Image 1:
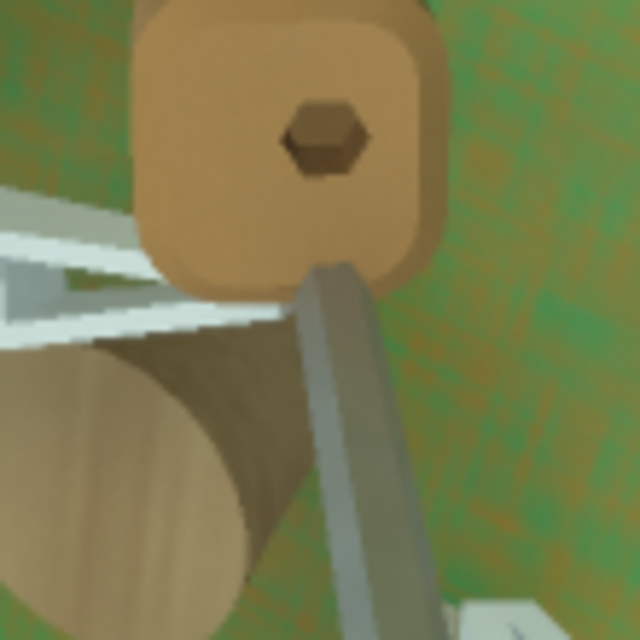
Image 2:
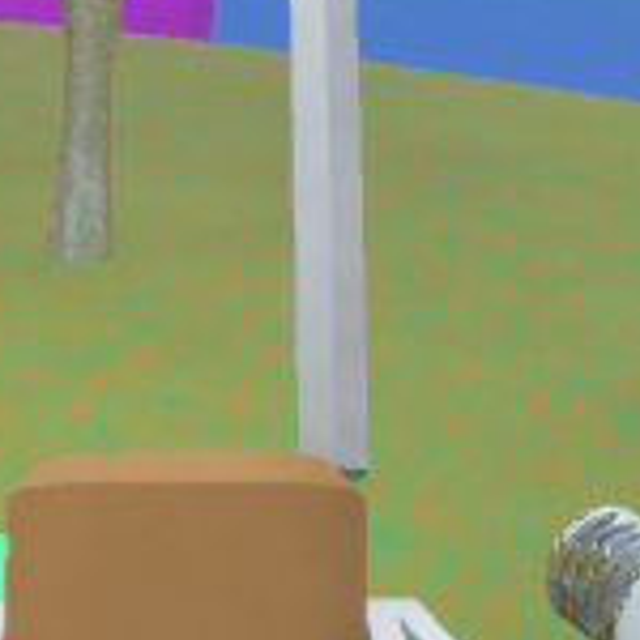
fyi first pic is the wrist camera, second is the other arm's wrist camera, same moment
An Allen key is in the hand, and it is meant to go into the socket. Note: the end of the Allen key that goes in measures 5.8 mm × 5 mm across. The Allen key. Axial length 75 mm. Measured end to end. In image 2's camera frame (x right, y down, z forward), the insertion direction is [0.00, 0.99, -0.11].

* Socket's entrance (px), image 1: [325, 138]
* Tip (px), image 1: [332, 293]
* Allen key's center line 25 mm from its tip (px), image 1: [360, 440]
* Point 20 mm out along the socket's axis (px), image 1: [347, 236]
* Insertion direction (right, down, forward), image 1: [-0.01, -0.49, 0.87]
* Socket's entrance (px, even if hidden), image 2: [169, 480]
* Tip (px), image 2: [332, 478]
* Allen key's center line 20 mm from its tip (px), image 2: [327, 216]
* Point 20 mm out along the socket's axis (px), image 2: [170, 216]
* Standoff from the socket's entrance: 0.1 mm
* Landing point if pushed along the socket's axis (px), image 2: [332, 480]
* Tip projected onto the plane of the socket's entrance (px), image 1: [332, 293]
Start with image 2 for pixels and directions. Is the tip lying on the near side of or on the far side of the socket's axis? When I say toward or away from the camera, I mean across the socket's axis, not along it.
Far side
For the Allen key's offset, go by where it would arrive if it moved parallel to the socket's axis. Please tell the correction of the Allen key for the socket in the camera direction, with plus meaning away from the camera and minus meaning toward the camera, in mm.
-0.7 mm
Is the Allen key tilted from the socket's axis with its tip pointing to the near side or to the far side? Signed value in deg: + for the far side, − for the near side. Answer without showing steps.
0
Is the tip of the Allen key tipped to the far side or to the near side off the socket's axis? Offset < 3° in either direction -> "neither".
neither
